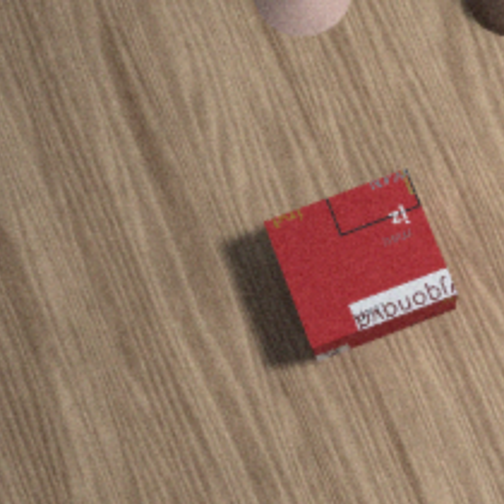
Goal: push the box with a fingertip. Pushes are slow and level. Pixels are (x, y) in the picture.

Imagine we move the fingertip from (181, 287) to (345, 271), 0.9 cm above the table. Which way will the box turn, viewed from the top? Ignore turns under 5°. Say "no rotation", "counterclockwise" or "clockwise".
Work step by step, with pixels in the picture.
In the picture, it goes mostly right.
The center of mass is at (361, 266).
The push's line passes through the center of mass.
Pushing right, through the center of mass, slides it with almost no turn.
Answer: no rotation
